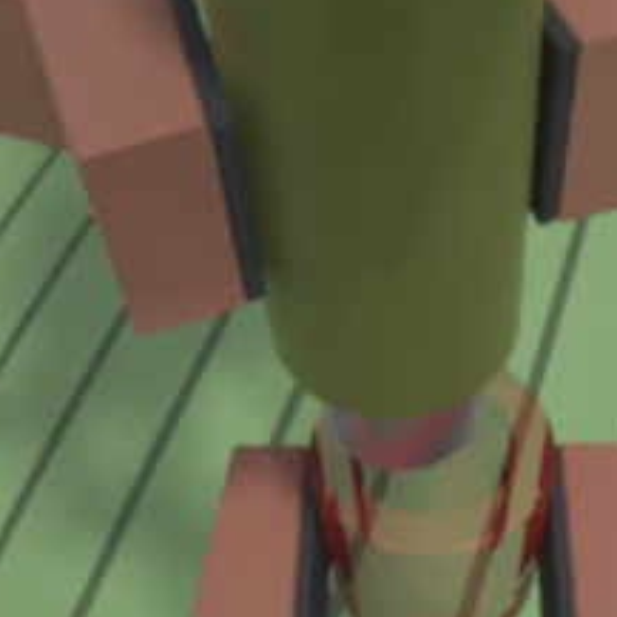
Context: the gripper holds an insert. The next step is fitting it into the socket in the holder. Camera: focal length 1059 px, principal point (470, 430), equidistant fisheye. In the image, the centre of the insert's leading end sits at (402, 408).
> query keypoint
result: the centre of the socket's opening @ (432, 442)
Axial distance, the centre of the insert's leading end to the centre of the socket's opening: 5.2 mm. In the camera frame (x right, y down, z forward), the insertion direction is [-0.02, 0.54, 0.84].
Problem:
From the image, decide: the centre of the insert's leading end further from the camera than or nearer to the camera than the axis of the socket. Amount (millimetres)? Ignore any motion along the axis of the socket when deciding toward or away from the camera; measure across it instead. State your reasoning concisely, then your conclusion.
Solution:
Leading end at (402, 408), socket at (432, 442)
Gap along the axis ≈ 5.2 mm
Pushed straight in, it lands at (404, 444)
Its miss has a component of 0.9 px nearer to the camera
Scale that way ≈ 10.47 px/mm
Offset = 0.9 / 10.47 = 0.1 mm
Answer: Nearer, 0.1 mm

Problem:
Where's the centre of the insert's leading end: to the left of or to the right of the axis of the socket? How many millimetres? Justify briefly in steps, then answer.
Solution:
Leading end at (402, 408), socket at (432, 442)
Gap along the axis ≈ 5.2 mm
Pushed straight in, it lands at (404, 444)
Its miss has a component of 28.2 px to the left
Scale that way ≈ 12.38 px/mm
Offset = 28.2 / 12.38 = 2.3 mm
Answer: Left, 2.3 mm

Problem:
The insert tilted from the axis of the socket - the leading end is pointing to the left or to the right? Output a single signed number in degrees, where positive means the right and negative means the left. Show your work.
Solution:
Leading end at (402, 408)
30 mm back along its center line: (380, 97)
If it were straight, that would be at (387, 100)
The difference has a component of 7.0 px to the left
At about 18.27 px/mm, that's 7.0 / 18.27 = 0.4 mm
Its tail end leans asin(0.4 / 30) = 1° that way, so its leading end points to the right
Answer: 1
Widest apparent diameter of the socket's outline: 167 px
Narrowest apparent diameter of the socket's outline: 141 px
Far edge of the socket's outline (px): (429, 374)
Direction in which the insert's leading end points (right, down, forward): [-0.01, 0.55, 0.83]
